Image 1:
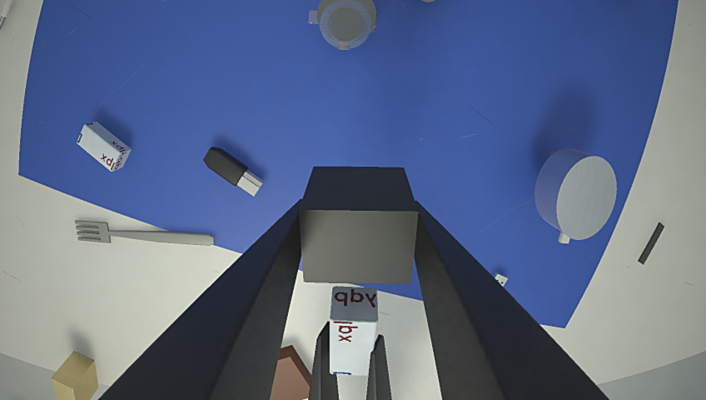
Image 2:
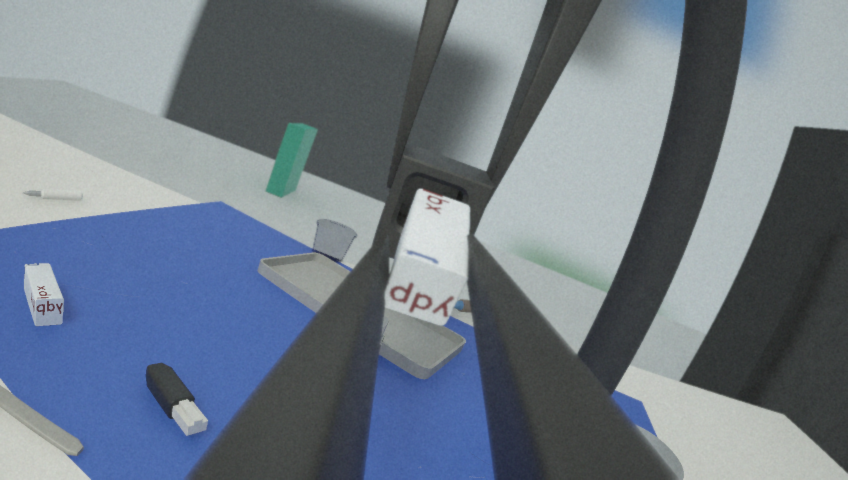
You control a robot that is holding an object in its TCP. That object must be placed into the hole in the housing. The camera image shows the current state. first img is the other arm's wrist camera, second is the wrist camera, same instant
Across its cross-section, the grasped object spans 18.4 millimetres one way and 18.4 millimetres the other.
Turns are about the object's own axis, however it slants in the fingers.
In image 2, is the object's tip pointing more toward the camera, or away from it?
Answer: Away

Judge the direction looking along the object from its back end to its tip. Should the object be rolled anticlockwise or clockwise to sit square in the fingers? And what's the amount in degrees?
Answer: 19 degrees anticlockwise

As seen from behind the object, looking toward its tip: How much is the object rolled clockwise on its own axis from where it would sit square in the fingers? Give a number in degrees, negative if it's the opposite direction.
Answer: 19

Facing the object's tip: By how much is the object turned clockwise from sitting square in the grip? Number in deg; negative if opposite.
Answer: -19

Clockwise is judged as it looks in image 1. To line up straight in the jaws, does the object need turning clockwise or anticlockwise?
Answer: Clockwise
